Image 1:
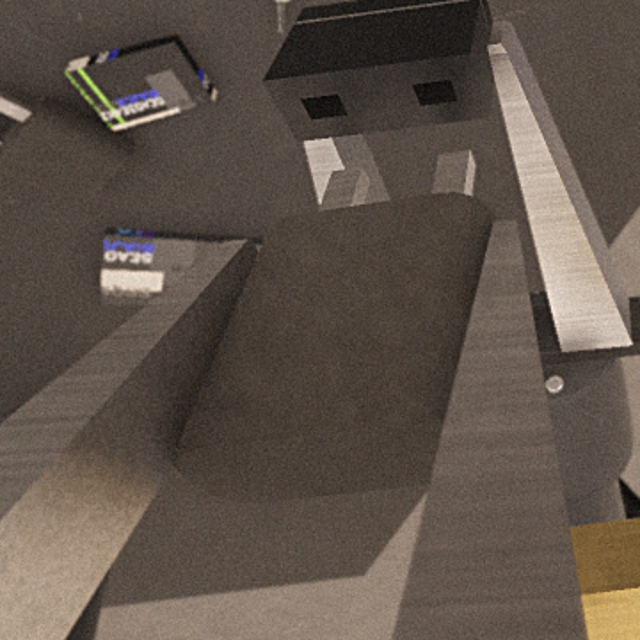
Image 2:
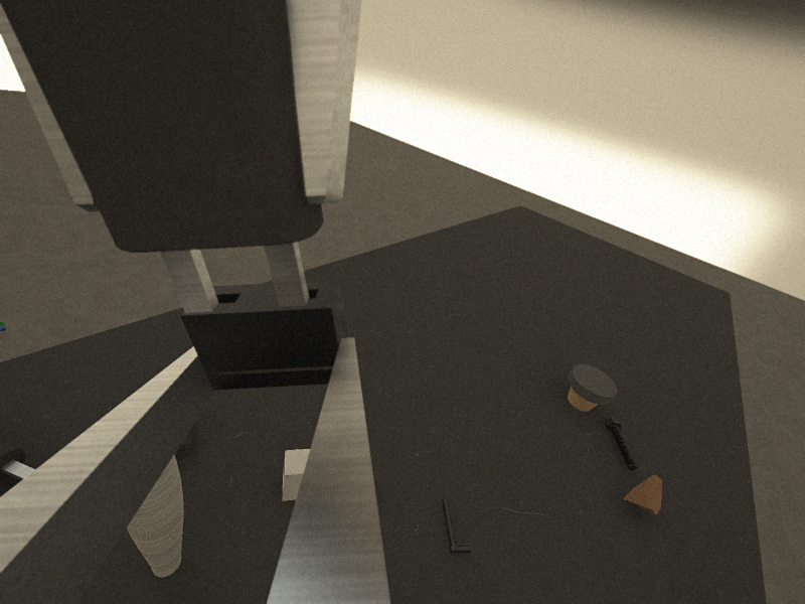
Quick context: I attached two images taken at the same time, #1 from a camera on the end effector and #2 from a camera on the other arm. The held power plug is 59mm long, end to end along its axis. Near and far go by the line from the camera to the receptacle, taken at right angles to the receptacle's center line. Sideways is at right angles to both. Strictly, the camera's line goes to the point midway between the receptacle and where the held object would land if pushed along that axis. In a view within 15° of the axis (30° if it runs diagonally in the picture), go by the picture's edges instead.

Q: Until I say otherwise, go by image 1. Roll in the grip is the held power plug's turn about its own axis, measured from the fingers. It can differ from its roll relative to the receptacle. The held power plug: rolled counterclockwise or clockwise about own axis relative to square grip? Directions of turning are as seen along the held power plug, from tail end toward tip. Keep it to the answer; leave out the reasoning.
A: counterclockwise

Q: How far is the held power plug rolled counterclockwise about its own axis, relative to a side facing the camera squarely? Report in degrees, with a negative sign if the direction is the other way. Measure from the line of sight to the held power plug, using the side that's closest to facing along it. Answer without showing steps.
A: +29.4

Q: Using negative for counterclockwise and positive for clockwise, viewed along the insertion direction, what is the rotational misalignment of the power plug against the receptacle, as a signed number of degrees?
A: -1.8°

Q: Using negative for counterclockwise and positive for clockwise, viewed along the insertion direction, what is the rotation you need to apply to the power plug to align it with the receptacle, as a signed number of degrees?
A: +1.8°

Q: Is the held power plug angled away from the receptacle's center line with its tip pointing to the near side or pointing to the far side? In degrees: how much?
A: 0.6° to the far side

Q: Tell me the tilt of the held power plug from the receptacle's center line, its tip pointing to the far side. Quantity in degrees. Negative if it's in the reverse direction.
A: +0.6

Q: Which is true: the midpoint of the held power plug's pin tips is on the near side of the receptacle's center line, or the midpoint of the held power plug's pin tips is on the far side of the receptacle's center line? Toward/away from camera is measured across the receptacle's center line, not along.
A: far side

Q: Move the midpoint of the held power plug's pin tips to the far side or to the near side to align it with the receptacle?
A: near side

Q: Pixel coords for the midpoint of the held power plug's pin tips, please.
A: [404, 166]

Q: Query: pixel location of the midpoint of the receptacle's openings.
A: [379, 100]

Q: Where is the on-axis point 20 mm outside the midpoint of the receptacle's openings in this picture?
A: [356, 171]

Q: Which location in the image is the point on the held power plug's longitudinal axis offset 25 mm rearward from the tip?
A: [380, 264]

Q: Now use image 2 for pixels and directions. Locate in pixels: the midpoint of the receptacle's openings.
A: [264, 296]

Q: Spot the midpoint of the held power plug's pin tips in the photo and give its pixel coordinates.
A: [249, 306]

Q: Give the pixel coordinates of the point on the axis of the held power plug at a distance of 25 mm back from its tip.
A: [217, 204]

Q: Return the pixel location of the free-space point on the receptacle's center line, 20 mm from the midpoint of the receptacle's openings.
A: [244, 228]

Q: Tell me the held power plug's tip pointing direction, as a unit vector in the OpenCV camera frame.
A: [0.04, 0.85, 0.52]

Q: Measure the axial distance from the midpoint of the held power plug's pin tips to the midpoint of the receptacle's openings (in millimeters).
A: 5.0

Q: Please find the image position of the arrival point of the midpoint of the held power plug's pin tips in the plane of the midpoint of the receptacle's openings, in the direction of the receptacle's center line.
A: [254, 323]

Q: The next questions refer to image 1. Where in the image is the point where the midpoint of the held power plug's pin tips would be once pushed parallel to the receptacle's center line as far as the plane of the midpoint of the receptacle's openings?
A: [408, 149]

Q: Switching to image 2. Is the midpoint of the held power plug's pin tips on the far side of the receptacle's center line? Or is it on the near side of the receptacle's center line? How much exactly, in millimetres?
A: 12.6 mm to the near side

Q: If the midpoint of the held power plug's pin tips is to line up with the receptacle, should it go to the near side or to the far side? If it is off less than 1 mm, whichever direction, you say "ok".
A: far side
